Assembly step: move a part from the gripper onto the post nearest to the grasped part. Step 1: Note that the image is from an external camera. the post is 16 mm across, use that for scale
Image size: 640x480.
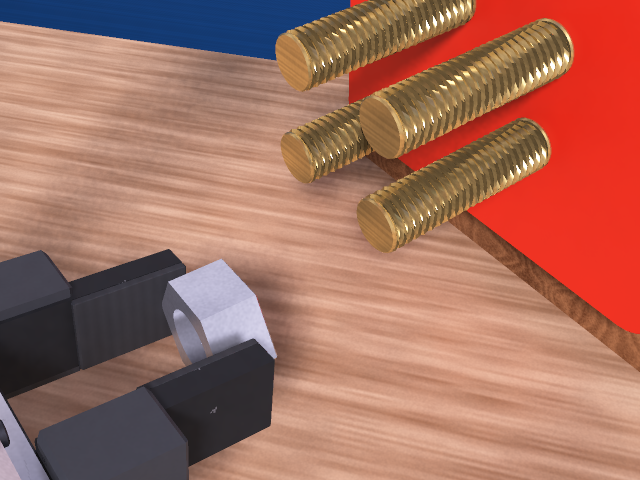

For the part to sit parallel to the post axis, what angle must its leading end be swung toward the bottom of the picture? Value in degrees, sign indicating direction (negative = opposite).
-3
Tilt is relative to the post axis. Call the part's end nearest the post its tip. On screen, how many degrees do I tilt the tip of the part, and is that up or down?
3°, up
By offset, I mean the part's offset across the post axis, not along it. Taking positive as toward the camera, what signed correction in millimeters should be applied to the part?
-2 mm
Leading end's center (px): (243, 317)
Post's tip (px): (374, 226)
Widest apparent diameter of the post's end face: 57 px
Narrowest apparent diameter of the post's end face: 27 px
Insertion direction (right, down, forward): [0.80, -0.42, 0.42]
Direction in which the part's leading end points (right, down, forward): [0.82, -0.37, 0.43]
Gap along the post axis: 42 mm
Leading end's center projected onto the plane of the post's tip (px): (385, 239)
